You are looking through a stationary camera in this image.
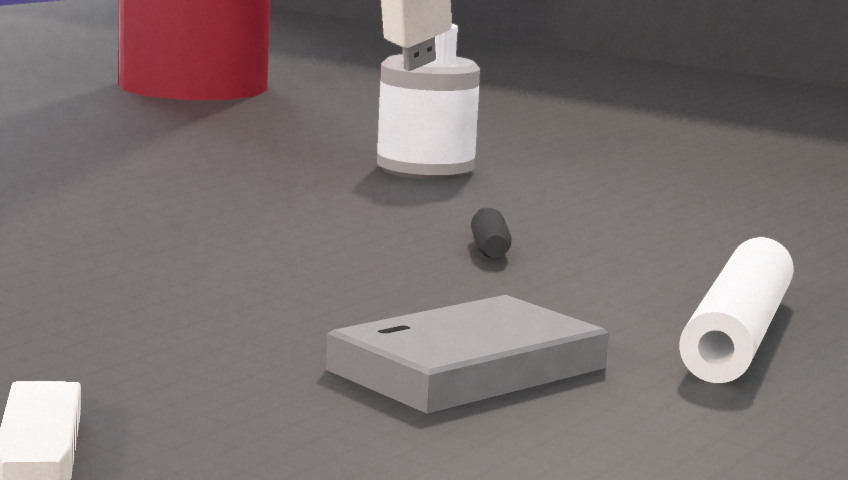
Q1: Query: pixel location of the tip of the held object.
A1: [420, 64]
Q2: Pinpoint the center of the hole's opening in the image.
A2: [394, 329]
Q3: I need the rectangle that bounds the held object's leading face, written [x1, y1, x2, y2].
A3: [403, 57, 436, 71]
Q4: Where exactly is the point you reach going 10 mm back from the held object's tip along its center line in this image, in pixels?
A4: [417, 21]
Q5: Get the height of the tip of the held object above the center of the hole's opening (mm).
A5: 60 mm
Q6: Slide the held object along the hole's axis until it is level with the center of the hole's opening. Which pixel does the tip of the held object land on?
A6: [406, 332]
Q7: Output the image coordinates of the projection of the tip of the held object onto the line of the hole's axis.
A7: [406, 62]
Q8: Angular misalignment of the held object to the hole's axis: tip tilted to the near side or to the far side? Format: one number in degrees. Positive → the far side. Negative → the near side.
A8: +18
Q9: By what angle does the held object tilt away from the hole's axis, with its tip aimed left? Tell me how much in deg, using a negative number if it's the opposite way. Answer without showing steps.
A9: -6
